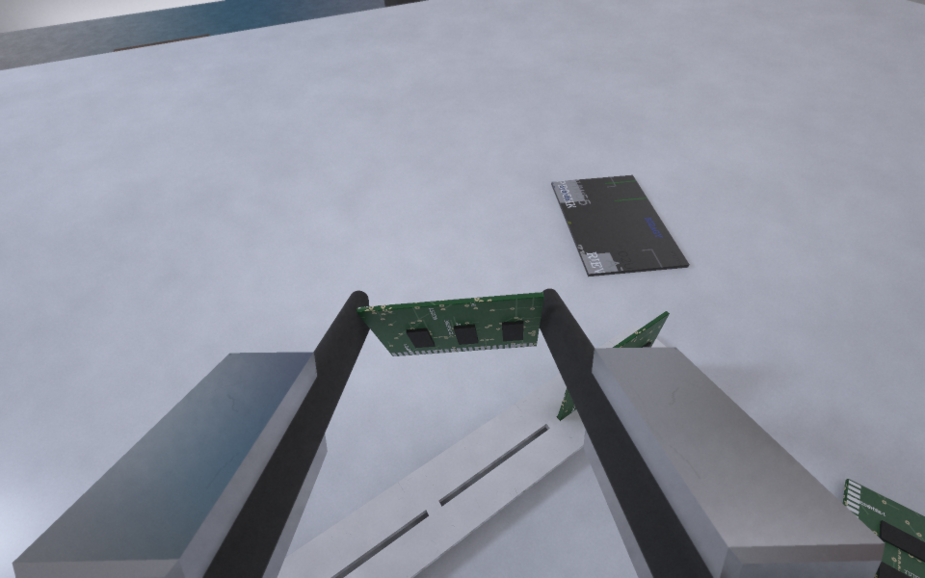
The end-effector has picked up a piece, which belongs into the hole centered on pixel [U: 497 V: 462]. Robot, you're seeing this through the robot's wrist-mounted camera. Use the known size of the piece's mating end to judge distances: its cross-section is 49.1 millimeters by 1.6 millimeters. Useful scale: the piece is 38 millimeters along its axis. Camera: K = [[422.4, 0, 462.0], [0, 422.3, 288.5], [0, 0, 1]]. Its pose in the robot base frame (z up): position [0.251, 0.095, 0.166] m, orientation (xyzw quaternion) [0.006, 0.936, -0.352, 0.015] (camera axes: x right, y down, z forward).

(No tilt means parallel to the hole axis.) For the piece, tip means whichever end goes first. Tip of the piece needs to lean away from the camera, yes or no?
No

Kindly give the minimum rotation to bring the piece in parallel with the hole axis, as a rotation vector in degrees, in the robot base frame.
[14, -4, 0]

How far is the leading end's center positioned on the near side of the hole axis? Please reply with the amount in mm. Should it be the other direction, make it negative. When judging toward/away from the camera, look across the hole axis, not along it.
-24

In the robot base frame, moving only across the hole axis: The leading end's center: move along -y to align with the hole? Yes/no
no

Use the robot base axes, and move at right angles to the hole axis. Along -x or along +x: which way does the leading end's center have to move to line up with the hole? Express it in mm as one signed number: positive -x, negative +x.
11

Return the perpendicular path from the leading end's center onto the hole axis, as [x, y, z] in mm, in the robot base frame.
[-11.2, 24.6, 0.0]

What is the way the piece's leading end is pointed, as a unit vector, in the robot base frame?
[-0.08, -0.25, -0.97]

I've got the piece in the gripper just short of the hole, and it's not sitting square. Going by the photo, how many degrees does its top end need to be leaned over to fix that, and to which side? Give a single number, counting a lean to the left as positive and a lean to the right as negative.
-4°

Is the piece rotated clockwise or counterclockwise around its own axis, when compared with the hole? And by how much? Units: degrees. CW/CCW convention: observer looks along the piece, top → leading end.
clockwise, 32°

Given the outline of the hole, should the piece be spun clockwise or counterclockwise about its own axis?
counterclockwise
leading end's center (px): [463, 349]
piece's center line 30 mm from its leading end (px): [452, 314]
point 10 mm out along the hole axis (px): [498, 452]
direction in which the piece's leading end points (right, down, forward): [0.11, 0.45, 0.89]
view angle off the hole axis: 19°
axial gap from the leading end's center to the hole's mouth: 39 mm
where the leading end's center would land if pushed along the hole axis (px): [466, 401]
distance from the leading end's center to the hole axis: 27 mm
